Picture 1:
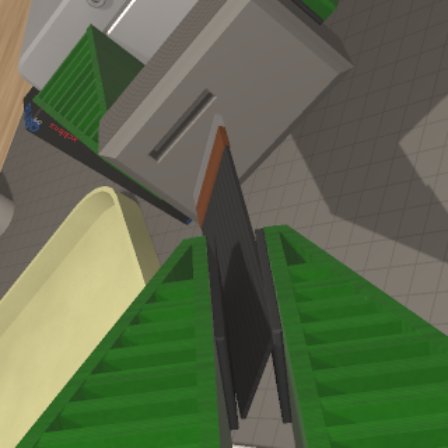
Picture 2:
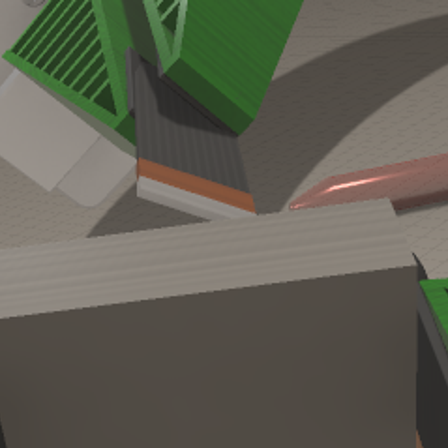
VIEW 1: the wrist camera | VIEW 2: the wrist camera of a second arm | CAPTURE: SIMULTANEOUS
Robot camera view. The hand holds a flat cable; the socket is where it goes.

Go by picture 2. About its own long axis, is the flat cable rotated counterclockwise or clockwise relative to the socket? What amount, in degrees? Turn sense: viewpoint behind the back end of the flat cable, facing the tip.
counterclockwise, 27.1°
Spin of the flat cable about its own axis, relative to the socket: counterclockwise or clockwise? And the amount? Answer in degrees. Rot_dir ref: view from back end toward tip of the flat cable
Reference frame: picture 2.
counterclockwise, 27.1°
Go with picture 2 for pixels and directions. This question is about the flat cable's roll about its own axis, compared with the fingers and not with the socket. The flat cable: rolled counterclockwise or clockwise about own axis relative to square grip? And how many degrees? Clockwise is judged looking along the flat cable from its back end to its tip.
clockwise, 21.4°
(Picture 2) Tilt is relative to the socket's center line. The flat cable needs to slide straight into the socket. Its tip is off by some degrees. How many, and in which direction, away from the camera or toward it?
3.4 degrees, toward the camera.
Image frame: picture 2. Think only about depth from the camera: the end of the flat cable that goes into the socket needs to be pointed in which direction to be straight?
Away from the camera
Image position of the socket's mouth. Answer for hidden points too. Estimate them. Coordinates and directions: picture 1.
(181, 127)
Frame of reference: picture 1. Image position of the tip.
(206, 155)
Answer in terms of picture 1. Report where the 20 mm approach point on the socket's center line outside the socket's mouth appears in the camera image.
(188, 182)
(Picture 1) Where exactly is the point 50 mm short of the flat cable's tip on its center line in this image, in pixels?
(257, 365)
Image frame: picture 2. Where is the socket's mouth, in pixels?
(248, 273)
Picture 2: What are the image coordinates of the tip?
(198, 212)
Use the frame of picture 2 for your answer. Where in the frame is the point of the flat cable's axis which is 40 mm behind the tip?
(182, 101)
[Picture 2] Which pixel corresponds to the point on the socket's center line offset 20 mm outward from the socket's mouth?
(232, 190)
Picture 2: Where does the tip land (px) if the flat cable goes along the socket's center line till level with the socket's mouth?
(208, 282)
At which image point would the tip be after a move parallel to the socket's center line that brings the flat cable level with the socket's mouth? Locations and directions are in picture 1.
(199, 110)
